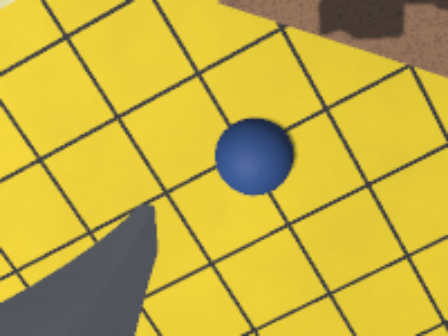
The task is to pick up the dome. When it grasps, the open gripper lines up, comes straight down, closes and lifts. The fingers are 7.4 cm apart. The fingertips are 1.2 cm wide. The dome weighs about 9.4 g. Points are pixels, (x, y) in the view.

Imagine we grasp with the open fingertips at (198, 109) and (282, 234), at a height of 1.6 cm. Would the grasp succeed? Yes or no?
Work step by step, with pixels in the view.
Way in: clear.
The fingers overlap it by 0.4 cm from their tips.
They meet a corner or a slope.
That's too steep for friction to hold.
Answer: No
